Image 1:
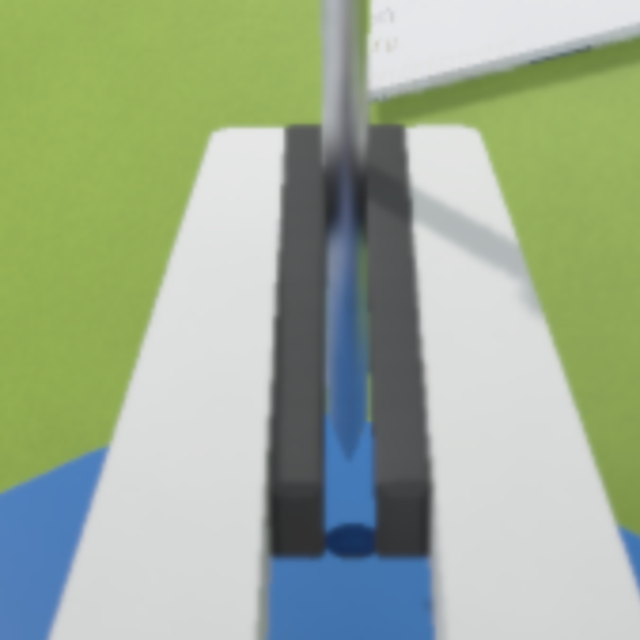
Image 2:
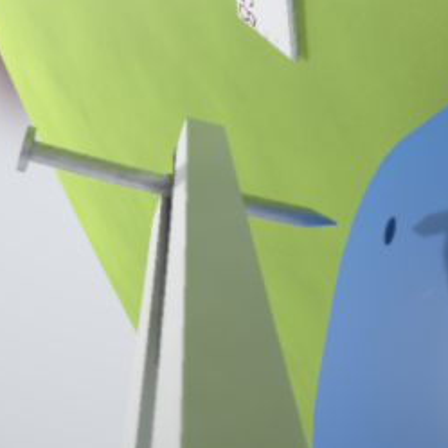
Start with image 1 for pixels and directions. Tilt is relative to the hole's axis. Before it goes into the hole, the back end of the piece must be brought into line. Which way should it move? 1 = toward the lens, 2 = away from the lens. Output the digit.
2

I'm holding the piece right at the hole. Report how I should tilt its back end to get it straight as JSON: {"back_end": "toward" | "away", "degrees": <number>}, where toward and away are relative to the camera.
{"back_end": "away", "degrees": 2}

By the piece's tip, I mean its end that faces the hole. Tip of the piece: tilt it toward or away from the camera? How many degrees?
Toward, 2°
